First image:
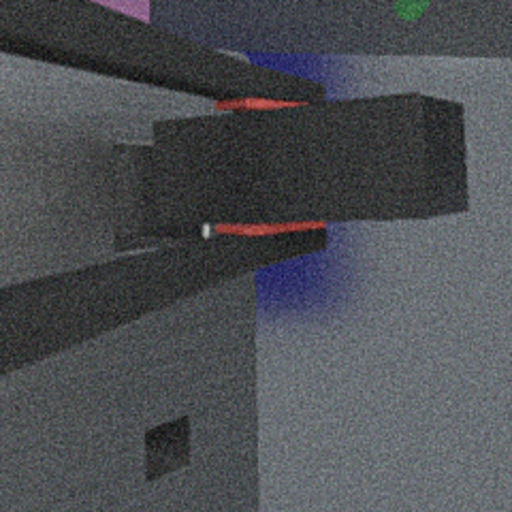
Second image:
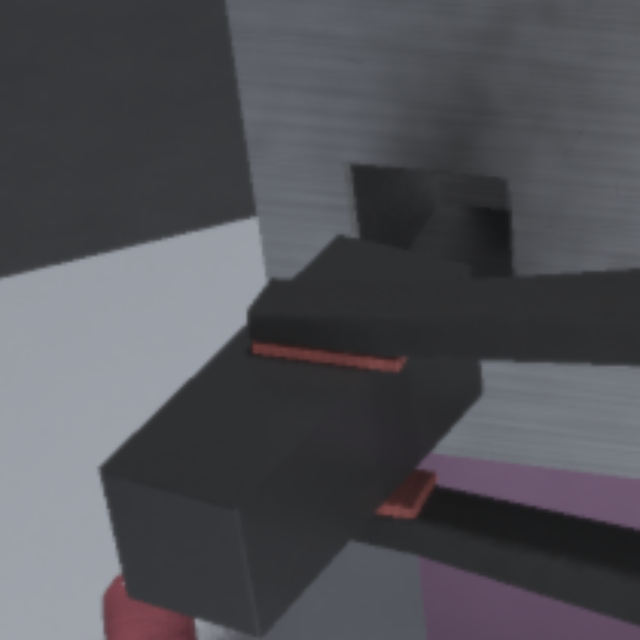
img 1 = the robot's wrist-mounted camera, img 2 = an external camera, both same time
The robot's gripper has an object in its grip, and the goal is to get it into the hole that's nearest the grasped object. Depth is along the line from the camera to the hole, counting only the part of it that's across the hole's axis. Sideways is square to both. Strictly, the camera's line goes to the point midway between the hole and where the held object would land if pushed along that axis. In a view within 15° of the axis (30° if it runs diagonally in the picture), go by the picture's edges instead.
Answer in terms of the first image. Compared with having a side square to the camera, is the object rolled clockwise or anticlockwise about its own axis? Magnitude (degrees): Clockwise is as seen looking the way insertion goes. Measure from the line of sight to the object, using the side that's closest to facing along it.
Clockwise, 2°
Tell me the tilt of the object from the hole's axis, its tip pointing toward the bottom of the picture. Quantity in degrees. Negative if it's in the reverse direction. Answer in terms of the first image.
+3
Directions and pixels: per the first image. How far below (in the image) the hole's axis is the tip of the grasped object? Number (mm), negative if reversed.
-5
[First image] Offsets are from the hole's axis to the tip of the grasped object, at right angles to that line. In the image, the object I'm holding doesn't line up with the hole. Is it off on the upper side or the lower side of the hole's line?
upper
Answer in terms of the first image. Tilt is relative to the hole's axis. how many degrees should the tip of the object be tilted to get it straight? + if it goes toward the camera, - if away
-11°
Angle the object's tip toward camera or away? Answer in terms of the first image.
away
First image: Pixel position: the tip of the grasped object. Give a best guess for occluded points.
(189, 173)
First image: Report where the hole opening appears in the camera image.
(163, 195)
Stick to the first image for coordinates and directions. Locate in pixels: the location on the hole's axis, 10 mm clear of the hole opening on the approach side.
(191, 196)
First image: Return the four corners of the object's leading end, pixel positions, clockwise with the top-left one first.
(152, 123), (218, 128), (222, 216), (156, 223)
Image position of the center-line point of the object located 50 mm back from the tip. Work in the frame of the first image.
(395, 159)
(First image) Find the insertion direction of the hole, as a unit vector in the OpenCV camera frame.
[-0.80, 0.01, 0.60]
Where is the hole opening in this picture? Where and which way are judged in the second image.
(432, 248)
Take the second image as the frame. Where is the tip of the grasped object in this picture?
(413, 312)
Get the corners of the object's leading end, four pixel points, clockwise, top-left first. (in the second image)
(342, 235), (469, 265), (482, 388), (360, 357)
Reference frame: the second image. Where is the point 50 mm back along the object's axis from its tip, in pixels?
(221, 511)
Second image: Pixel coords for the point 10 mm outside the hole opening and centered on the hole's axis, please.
(409, 283)
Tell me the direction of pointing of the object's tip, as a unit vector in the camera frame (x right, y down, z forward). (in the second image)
[0.47, -0.64, 0.61]
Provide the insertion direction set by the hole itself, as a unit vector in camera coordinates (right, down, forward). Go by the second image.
[0.30, -0.64, 0.70]
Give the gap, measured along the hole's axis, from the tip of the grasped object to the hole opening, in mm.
9 mm
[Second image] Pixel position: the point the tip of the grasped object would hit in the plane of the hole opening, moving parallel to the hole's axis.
(434, 280)
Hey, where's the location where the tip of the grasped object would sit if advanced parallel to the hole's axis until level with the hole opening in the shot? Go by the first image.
(164, 173)
